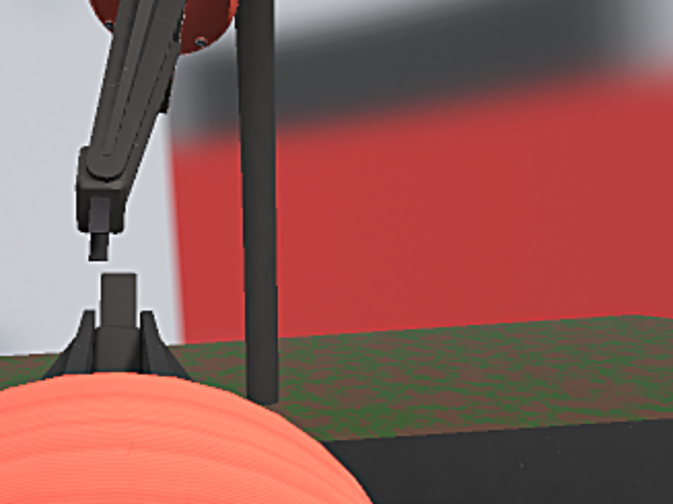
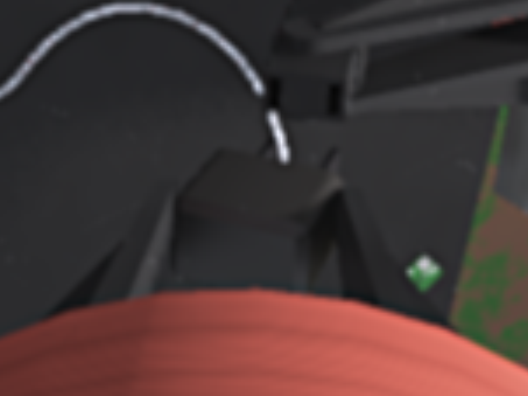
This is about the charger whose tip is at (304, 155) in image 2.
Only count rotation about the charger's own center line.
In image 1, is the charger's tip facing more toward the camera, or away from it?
Toward
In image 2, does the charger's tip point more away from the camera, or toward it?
Away
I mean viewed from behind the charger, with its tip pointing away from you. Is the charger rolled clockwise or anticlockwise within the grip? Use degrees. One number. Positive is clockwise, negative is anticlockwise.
0
